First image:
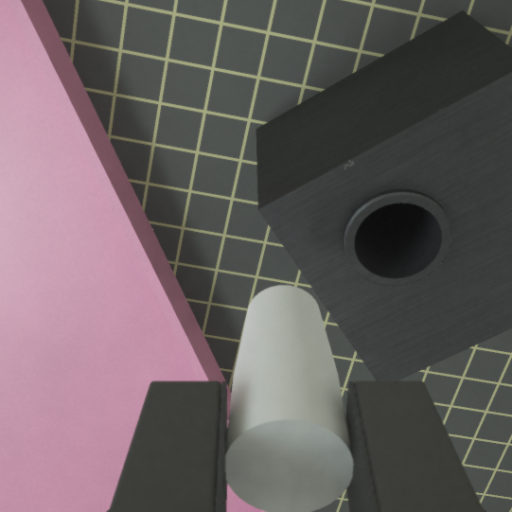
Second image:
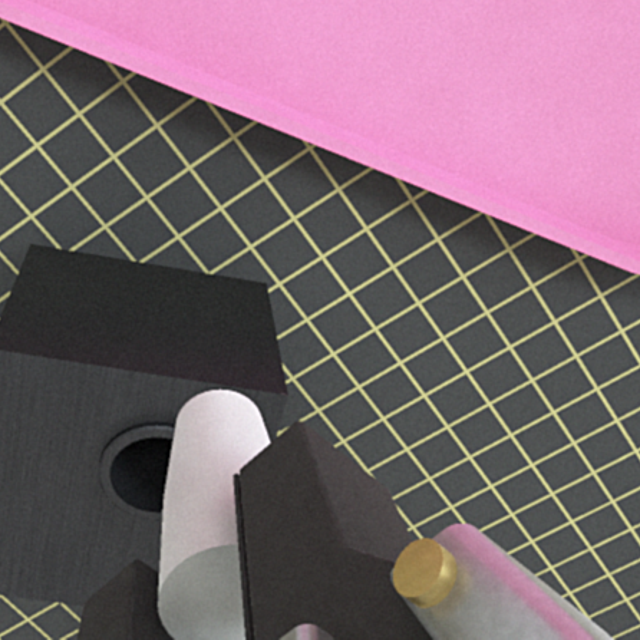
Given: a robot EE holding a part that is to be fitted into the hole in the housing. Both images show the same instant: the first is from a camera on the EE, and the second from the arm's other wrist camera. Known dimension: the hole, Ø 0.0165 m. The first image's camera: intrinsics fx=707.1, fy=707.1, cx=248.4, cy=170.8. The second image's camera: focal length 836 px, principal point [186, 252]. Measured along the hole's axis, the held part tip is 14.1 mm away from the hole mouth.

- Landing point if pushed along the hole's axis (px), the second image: [216, 374]
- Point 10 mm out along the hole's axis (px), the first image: [408, 270]
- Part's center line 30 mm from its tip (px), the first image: [287, 449]
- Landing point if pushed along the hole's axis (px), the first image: [280, 271]
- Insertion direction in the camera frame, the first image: [0.00, -0.42, 0.91]
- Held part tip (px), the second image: [219, 426]
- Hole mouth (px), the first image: [398, 241]
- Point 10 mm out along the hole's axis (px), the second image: [155, 516]
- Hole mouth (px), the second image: [157, 475]
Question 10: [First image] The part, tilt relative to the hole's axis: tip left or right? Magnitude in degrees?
Right, 1°
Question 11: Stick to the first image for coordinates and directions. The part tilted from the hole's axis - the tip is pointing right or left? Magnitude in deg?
Right, 1°
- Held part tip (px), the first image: [283, 315]
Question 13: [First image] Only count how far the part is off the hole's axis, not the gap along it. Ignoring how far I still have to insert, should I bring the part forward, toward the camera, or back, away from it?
I should bring it forward.
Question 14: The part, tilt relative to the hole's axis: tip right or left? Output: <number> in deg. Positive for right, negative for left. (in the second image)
-1
